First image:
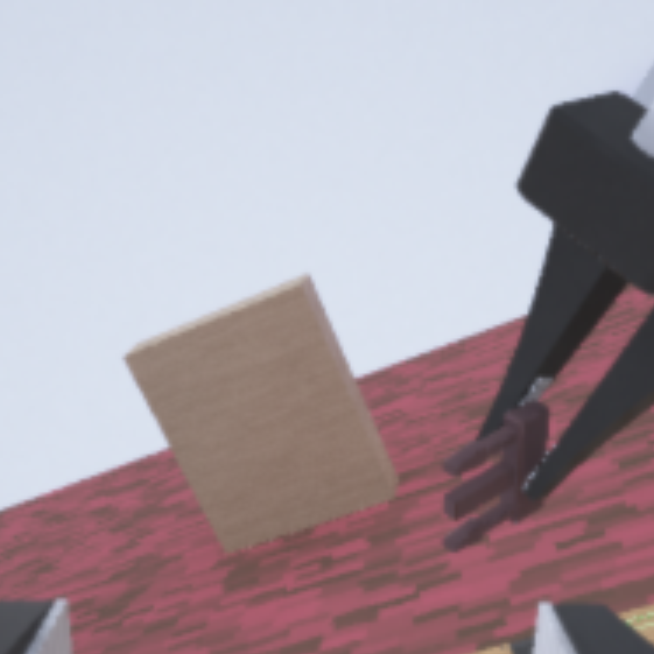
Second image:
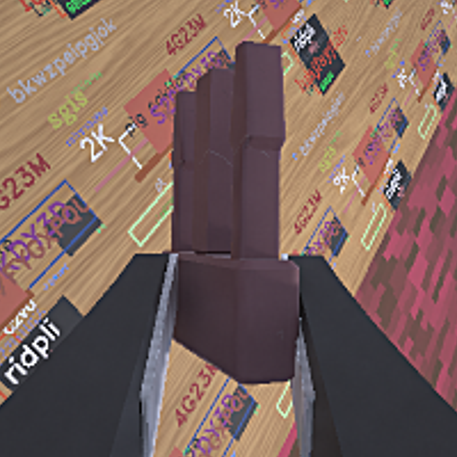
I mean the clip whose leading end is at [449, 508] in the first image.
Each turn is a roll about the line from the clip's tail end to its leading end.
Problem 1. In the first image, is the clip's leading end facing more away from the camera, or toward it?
toward
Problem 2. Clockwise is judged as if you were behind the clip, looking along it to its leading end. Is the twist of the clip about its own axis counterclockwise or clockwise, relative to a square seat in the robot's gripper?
clockwise
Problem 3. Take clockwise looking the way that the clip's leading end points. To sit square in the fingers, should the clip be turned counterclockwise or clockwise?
counterclockwise
